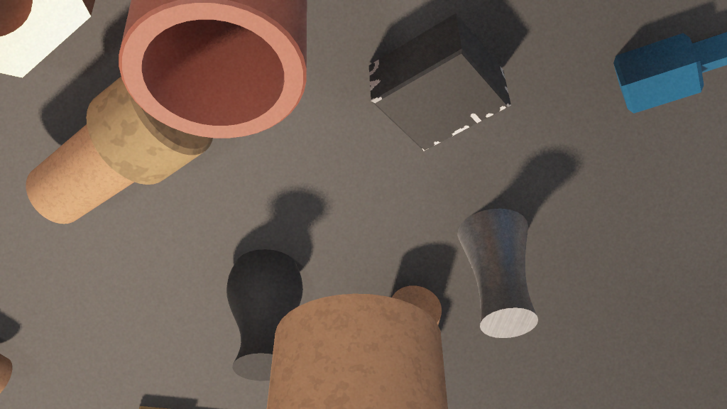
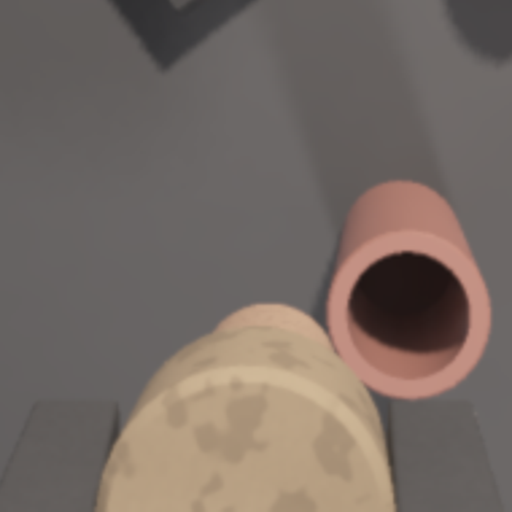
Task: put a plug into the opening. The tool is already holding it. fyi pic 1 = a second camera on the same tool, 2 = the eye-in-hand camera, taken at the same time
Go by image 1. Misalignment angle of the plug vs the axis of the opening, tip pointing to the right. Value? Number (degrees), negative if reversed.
3

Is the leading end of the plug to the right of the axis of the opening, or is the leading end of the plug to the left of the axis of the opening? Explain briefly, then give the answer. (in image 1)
Tip at (358, 339), opening at (213, 76)
Gap along the axis ≈ 37.1 mm
Pushed straight in, it lands at (347, 76)
Its miss has a component of 133.5 px to the right
Scale that way ≈ 8.15 px/mm
Offset = 133.5 / 8.15 = 16.4 mm
Answer: right
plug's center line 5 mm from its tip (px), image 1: (357, 387)
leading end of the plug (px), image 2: (268, 376)
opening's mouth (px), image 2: (408, 314)
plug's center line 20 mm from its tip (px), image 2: (259, 430)
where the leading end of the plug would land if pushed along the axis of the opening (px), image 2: (290, 310)

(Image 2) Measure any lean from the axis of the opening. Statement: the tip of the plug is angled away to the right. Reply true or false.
false

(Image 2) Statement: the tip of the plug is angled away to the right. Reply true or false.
false
